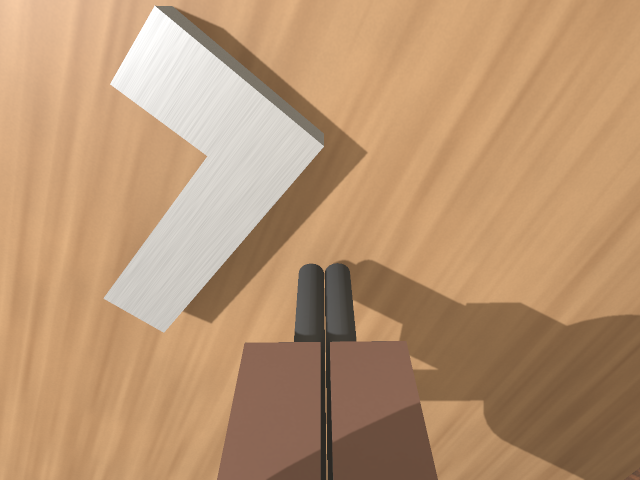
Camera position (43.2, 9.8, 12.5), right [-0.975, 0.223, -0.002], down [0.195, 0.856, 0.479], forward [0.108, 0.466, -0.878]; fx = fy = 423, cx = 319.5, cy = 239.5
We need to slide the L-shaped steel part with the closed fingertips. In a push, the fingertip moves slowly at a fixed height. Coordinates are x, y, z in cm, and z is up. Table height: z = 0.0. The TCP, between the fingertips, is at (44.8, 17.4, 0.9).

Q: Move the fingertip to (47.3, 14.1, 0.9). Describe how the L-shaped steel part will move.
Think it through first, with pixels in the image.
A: The push goes from (324, 277) to (219, 204).
In the image, it goes mostly left.
The center of mass is at (204, 189).
The push's line passes through the center of mass.
Pushing left, through the center of mass, slides it with almost no turn.
Answer: It slides along with almost no turn.

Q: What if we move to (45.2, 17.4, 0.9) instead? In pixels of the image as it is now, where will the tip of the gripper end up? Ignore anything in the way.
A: (313, 279)

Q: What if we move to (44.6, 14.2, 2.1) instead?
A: (304, 204)

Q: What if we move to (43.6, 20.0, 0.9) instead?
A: (374, 331)
